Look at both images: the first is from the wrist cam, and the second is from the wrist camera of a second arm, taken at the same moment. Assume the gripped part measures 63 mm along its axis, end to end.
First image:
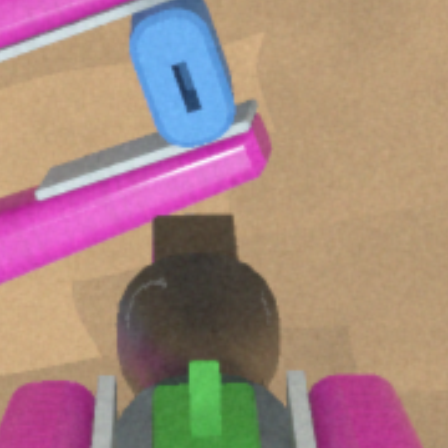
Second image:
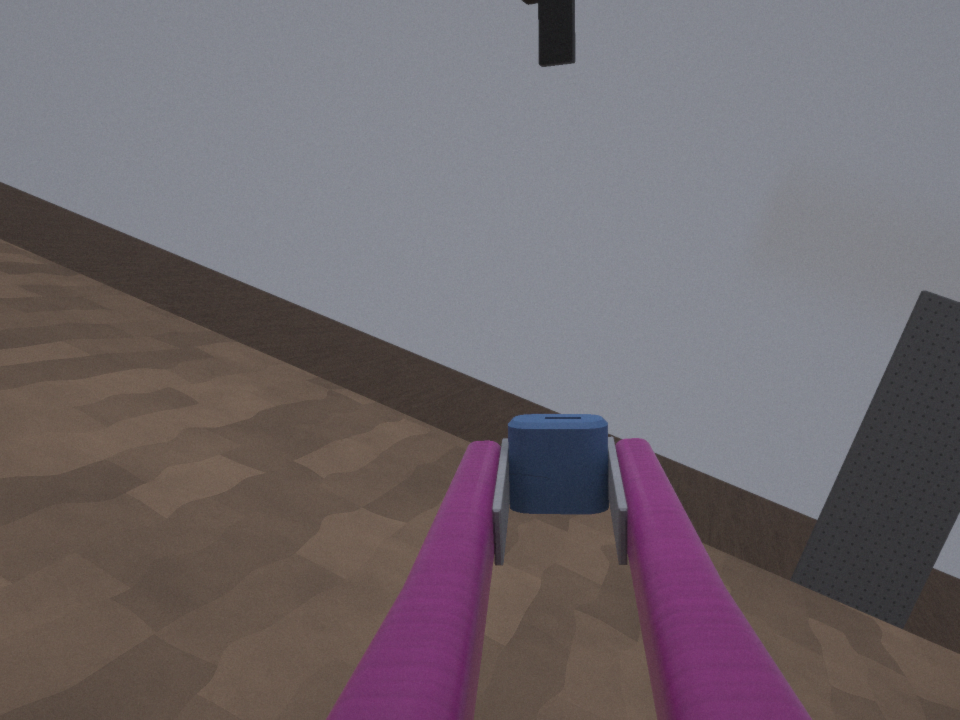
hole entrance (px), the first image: (186, 87)
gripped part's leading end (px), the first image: (192, 243)
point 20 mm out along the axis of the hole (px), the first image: (188, 130)
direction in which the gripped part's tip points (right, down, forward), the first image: [0.07, -0.28, 0.96]
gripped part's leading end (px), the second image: (556, 64)
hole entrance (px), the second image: (562, 417)
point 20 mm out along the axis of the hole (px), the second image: (561, 305)
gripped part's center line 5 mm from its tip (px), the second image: (556, 33)
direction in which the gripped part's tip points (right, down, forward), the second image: [0.02, 0.99, 0.11]
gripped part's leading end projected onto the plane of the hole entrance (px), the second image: (562, 417)
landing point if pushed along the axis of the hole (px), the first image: (186, 87)
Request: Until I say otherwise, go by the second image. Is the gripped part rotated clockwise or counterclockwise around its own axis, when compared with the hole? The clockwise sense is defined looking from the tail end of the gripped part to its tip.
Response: clockwise
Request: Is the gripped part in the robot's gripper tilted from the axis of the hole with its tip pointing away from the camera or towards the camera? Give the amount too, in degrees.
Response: 0°
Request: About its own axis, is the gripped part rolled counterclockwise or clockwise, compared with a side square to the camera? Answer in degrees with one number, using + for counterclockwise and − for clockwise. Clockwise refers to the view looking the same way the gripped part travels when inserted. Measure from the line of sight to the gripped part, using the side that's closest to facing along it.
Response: -19
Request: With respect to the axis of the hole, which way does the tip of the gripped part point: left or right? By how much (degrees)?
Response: left, 1°
